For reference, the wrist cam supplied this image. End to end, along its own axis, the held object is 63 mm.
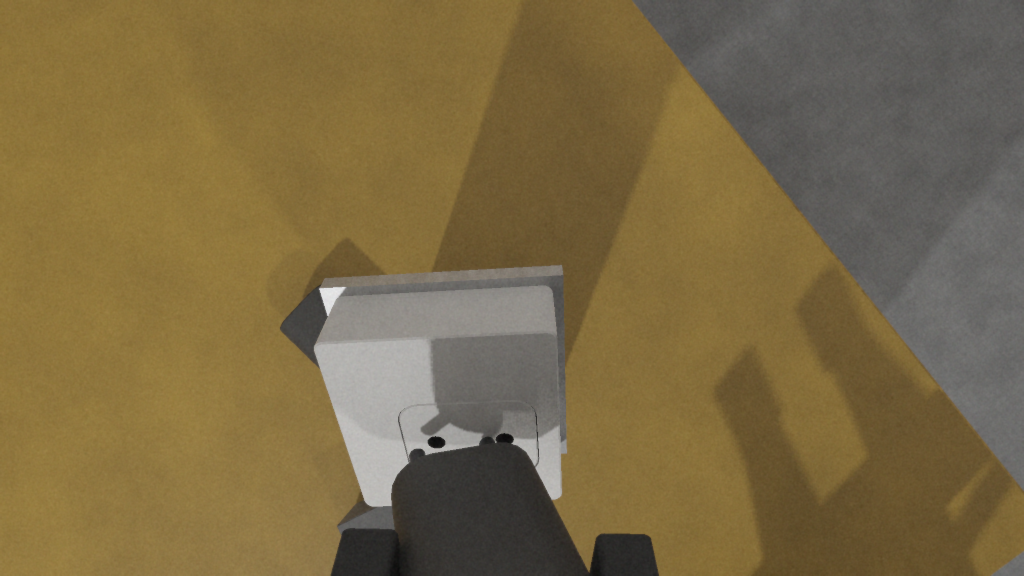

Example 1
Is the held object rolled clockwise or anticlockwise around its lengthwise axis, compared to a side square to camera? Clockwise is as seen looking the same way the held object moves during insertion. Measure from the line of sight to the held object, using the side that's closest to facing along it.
clockwise
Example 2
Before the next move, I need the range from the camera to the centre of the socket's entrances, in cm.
16.3 cm
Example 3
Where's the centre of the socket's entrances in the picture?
[470, 441]
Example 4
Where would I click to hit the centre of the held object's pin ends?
[452, 448]
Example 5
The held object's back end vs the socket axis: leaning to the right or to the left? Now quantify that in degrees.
14° right
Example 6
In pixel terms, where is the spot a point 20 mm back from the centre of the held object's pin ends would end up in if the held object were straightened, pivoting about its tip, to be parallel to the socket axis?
[444, 513]
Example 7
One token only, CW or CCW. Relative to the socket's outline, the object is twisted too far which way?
CW
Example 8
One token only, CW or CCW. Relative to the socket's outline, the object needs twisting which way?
CCW
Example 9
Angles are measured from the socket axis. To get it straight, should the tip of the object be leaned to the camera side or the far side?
Lean it 16° to the camera side.
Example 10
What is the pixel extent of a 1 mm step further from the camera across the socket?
2.5
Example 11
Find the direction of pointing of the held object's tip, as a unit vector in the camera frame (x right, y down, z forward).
[-0.27, -0.32, 0.91]
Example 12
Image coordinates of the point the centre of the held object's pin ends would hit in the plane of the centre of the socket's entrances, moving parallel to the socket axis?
[453, 438]
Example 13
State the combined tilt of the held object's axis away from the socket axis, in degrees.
21
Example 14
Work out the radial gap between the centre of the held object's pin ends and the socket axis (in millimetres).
4.8
